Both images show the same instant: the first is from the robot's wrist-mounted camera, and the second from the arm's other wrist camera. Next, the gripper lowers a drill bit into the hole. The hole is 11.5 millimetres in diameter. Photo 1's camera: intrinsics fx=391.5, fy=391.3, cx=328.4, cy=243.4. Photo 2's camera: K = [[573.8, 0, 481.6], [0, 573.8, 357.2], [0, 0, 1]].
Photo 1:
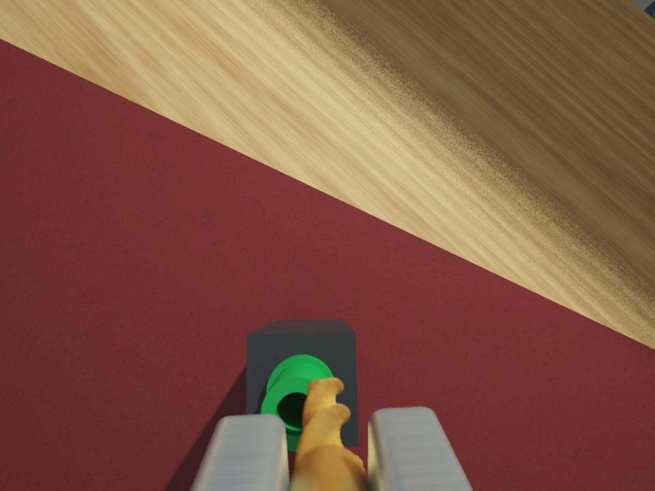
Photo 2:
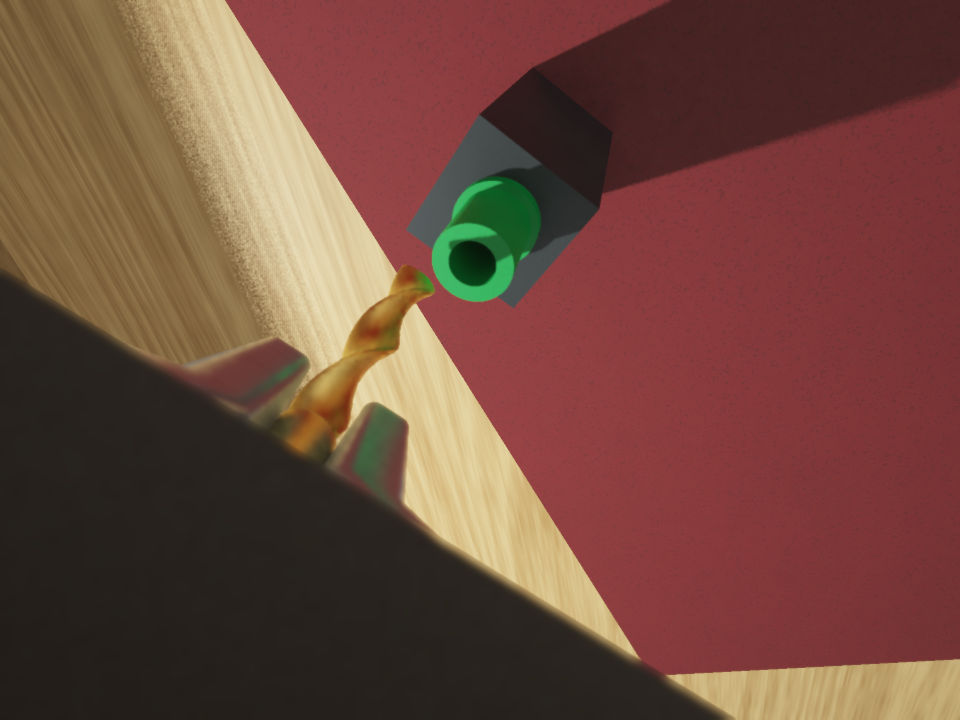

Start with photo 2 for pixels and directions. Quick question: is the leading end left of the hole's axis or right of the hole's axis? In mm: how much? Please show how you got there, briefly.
Leading end at [418, 279], hole at [472, 264]
Gap along the axis ≈ 6.2 mm
Pushed straight in, it lands at [426, 268]
Its miss has a component of 46.3 px left
Scale that way ≈ 4.16 px/mm
Offset = 46.3 / 4.16 = 11.1 mm
Answer: 11.1 mm left
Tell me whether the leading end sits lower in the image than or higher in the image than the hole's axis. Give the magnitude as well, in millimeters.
2.2 mm lower
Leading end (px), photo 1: [325, 387]
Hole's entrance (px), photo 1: [296, 413]
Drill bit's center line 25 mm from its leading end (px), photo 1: [326, 416]
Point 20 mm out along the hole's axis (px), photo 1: [290, 440]
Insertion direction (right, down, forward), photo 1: [-0.02, 0.14, 0.99]
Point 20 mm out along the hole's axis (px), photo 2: [448, 304]
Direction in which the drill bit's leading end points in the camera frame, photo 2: [0.22, -0.54, 0.81]
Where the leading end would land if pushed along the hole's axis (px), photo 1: [325, 382]
